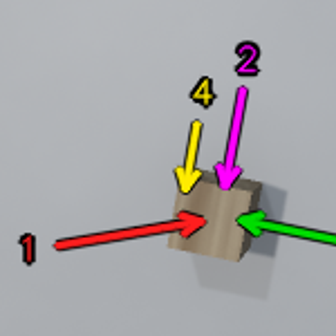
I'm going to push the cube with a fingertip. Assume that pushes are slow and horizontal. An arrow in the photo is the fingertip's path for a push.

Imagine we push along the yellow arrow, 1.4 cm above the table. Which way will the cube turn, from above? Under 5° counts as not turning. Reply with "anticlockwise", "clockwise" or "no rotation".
anticlockwise
